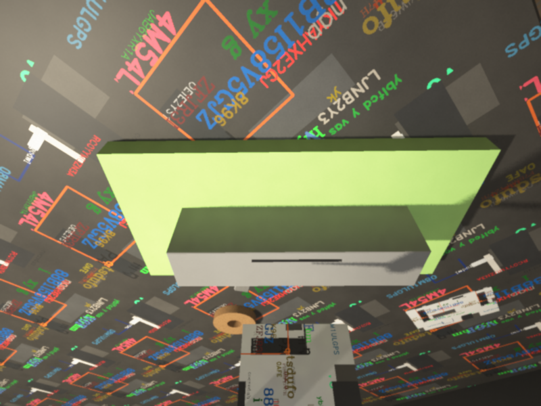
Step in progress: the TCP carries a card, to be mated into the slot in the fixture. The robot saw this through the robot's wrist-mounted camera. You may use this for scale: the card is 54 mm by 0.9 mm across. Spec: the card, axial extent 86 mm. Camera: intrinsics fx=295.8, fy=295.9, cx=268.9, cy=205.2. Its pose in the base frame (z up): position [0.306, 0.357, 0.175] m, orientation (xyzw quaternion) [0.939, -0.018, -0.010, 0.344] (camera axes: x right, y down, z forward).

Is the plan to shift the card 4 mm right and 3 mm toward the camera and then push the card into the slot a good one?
Not yet. Tilt the card's tail end 5° toward the camera, pivoting on its tip. Then make that move, and guide it straight in.
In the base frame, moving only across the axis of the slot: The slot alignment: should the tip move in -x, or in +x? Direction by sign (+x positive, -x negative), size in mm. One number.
4
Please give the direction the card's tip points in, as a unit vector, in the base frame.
[0.00, 0.08, -1.00]
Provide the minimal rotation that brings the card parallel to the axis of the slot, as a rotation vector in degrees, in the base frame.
[-5, 0, 0]
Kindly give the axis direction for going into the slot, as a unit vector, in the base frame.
[0.00, 0.00, -1.00]
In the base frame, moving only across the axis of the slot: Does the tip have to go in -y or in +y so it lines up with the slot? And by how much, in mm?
+y, 3 mm
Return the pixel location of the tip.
(294, 324)
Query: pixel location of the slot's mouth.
(297, 260)
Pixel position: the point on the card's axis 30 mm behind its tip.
(298, 390)
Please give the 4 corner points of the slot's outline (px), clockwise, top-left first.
(251, 259), (342, 259), (342, 261), (251, 262)
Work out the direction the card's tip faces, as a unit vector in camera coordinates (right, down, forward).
[0.01, -0.71, 0.71]
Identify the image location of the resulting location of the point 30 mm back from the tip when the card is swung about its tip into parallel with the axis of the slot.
(298, 388)
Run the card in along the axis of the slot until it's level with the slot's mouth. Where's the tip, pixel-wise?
(291, 263)
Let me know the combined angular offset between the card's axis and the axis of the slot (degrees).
5°
